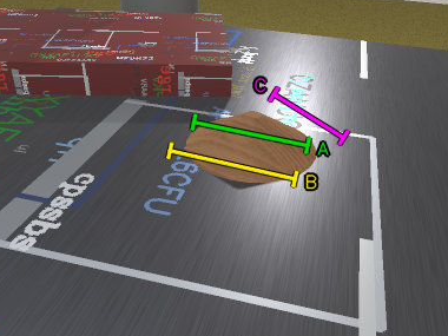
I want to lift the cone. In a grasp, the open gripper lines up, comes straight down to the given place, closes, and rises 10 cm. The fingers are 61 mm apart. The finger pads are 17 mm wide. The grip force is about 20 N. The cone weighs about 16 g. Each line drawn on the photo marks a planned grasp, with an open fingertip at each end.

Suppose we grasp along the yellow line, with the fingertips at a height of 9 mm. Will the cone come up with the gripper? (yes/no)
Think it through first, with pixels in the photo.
Open fingertips: (170, 150) and (295, 179)
Way in: clear.
Between the pads: nothing. They close 5 mm short of it.
Answer: no
